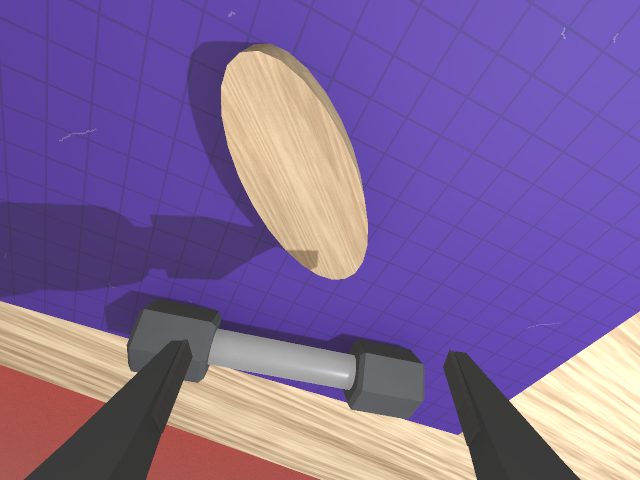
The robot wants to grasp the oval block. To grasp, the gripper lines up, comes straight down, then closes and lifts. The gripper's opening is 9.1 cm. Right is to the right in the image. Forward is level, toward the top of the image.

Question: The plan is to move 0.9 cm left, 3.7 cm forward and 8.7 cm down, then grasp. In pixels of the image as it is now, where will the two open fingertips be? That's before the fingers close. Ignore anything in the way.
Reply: [216, 156] and [396, 163]

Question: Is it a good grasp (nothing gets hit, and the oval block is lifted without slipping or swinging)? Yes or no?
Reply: Yes

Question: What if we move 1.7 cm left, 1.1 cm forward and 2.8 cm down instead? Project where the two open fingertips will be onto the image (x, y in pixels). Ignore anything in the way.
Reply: [166, 272] and [390, 281]

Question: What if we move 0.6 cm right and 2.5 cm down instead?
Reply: [224, 298] and [443, 307]
